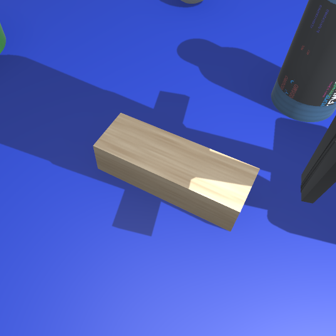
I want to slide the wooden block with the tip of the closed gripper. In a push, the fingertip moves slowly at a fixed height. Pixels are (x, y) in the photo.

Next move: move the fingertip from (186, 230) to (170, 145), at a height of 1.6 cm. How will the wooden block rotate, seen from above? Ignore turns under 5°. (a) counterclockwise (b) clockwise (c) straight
a
